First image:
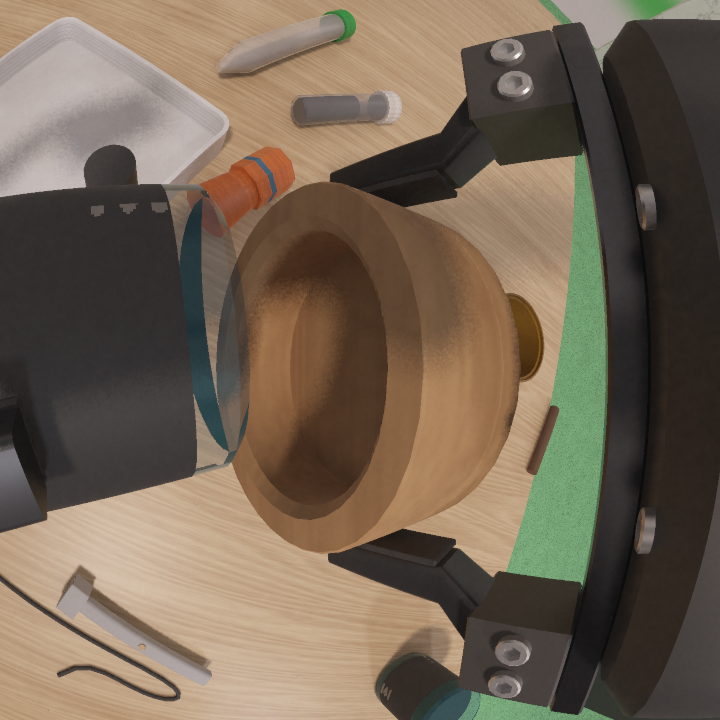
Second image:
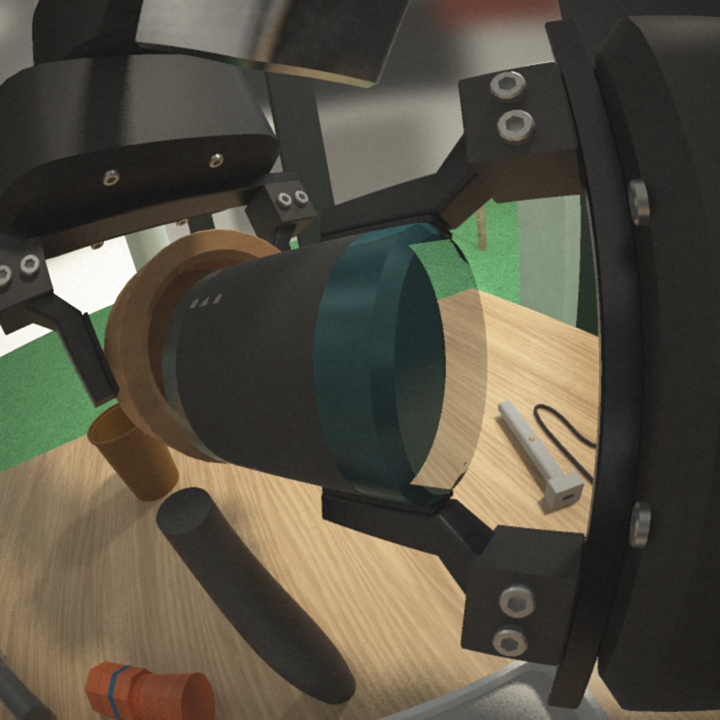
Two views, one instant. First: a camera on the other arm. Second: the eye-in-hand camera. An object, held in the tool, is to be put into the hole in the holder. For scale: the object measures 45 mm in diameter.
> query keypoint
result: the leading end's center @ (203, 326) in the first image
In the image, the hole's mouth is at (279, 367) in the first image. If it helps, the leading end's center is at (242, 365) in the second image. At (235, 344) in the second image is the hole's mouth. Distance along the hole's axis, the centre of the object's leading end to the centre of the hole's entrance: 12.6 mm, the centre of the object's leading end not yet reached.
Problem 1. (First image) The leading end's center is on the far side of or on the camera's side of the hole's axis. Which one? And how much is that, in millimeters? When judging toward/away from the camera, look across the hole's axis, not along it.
3.7 mm to the far side
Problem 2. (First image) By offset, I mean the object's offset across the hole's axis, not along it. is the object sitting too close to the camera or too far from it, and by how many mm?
too far from the camera, 3.7 mm
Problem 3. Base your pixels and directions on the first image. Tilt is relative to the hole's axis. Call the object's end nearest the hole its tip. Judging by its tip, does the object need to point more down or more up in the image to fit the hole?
down
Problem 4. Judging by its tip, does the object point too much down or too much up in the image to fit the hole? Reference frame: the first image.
up
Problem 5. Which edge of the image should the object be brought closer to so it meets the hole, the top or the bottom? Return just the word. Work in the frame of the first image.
bottom
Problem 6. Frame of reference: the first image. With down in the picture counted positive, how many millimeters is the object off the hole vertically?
-6.3 mm
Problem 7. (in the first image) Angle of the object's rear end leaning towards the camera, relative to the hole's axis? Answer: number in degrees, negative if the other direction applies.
-4
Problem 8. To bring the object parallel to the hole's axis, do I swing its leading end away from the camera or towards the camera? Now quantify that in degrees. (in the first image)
4° away
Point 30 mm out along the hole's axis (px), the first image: (97, 366)
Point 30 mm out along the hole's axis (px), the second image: (304, 336)
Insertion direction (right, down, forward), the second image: [-0.75, 0.01, 0.67]
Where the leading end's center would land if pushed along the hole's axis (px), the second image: (219, 365)
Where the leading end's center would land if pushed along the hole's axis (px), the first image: (270, 330)
